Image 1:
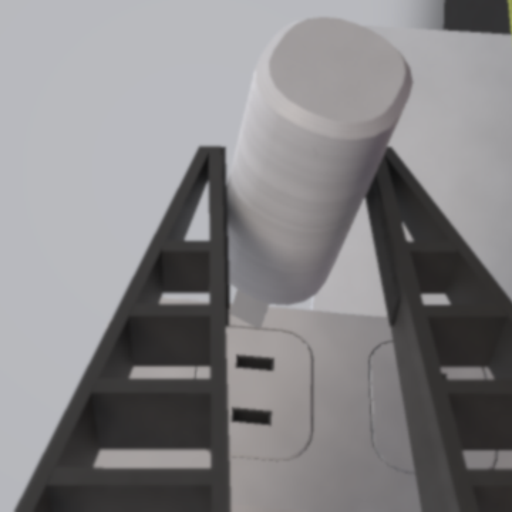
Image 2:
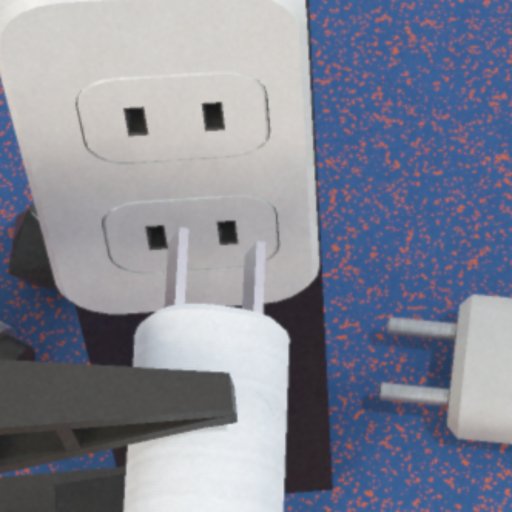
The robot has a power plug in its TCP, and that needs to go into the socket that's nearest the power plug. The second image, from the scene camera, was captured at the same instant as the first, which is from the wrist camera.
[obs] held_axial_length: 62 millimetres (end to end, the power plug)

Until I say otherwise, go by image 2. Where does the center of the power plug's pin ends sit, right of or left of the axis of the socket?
Right

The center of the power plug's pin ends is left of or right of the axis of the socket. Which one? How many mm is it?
Right, 6 mm

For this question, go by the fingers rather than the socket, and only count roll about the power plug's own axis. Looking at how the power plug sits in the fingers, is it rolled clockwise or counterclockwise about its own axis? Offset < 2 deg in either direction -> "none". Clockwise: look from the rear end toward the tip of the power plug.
Clockwise

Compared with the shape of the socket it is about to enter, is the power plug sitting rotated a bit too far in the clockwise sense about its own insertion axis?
Yes

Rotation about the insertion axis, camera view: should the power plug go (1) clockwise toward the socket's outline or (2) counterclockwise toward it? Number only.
2

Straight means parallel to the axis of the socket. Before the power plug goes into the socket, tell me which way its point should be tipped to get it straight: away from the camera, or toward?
Away

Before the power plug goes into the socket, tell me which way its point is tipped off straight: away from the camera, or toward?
Toward

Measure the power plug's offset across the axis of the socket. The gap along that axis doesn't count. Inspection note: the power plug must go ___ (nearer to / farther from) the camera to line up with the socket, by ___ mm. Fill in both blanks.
Farther from, 1 mm

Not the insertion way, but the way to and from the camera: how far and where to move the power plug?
1 mm farther from the camera

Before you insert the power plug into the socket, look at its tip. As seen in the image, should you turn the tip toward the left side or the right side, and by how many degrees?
The left side, 5 degrees

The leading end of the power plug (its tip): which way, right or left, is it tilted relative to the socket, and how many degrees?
Right, 5°
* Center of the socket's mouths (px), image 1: (253, 388)
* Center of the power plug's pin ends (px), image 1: (259, 294)
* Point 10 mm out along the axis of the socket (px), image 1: (256, 362)
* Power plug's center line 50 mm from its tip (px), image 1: (318, 122)
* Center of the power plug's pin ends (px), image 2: (217, 240)
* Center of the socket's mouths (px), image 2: (174, 119)
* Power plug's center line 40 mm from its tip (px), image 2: (205, 479)
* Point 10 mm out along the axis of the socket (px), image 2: (177, 169)
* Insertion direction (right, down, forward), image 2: [-0.11, -0.86, 0.50]
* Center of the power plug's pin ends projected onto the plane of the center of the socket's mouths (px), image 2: (210, 115)
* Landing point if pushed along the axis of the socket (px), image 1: (253, 364)
